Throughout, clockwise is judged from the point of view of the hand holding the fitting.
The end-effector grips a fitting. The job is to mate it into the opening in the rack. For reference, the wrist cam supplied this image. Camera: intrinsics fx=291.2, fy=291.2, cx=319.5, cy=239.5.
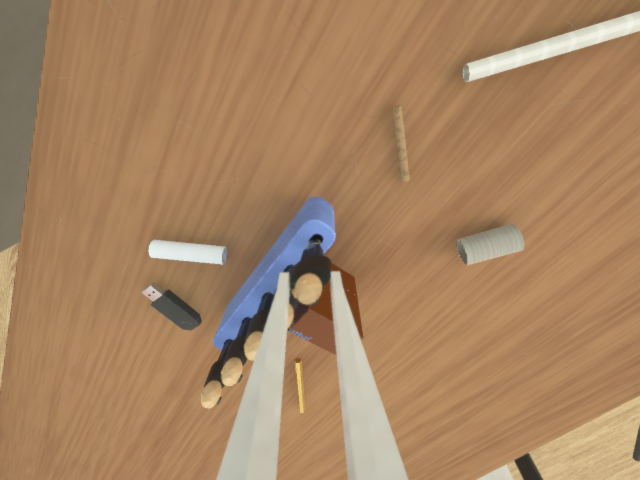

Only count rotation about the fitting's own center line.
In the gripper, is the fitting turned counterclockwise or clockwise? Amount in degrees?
25° counterclockwise
